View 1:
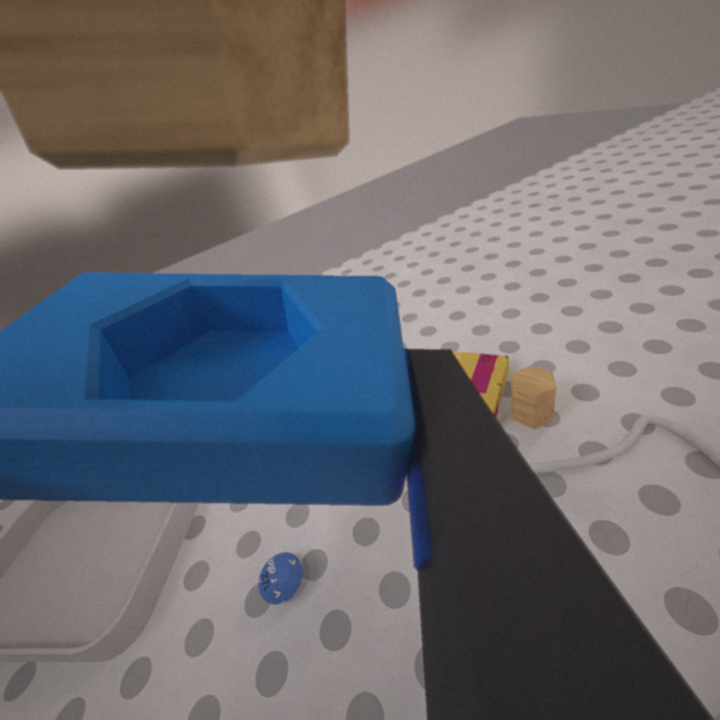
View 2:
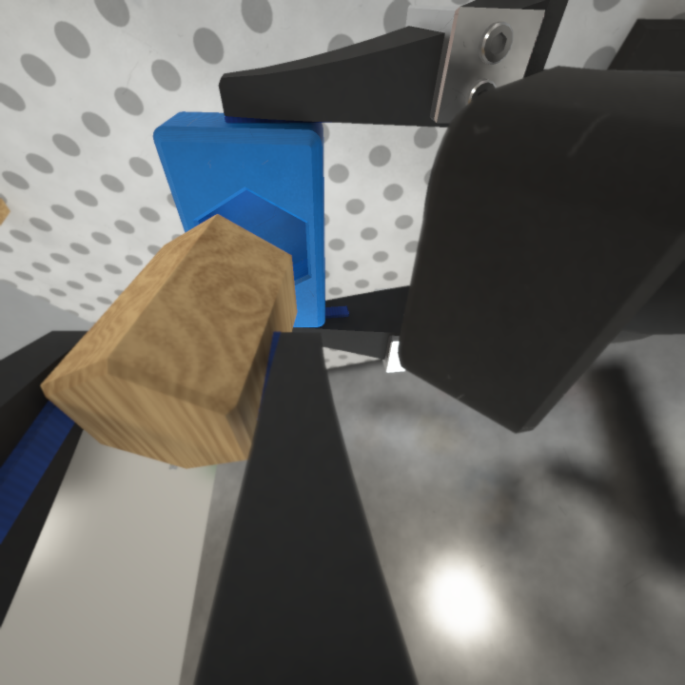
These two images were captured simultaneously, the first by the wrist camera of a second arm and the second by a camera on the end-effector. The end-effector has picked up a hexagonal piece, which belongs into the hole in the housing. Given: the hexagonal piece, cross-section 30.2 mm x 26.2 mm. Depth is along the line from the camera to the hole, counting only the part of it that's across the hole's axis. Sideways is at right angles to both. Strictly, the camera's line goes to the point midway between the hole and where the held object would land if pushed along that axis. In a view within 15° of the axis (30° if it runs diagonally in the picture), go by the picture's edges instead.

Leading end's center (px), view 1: (207, 158)
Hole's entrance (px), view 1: (207, 325)
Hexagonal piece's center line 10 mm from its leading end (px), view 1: (177, 29)
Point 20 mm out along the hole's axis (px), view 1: (155, 174)
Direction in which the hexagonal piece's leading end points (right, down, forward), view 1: [0.02, 0.84, 0.55]
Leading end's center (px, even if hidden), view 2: (237, 277)
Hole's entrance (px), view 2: (256, 250)
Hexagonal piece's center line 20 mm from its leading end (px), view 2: (201, 344)
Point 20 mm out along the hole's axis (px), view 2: (242, 295)
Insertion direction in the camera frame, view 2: [-0.02, -0.72, 0.69]
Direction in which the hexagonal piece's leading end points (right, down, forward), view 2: [0.10, -0.73, 0.67]
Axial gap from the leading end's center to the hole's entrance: 22 mm
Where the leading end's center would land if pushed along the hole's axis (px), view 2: (253, 230)
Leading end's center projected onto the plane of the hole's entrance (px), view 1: (248, 327)
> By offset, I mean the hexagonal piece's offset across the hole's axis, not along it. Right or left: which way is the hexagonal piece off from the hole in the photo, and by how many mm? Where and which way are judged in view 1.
Right, 5 mm
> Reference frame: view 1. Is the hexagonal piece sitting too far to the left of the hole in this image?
No
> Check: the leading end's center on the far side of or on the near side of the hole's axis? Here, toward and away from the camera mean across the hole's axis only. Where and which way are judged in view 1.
Near side
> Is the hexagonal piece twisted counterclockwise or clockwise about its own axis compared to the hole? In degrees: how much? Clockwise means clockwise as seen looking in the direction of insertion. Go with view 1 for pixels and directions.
0 degrees
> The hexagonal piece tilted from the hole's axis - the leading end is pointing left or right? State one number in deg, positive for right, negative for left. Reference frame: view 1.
-2
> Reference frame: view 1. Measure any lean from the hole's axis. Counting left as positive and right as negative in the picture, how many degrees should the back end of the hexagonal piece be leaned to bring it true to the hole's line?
2°
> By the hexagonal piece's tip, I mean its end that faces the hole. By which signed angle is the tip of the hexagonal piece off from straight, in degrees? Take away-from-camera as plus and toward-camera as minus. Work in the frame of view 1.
-7°
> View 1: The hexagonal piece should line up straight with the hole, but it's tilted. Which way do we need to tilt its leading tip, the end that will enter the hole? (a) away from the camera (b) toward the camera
a
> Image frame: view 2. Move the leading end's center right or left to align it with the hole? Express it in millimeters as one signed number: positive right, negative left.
2
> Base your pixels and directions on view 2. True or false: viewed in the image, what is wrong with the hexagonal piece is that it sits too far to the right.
False
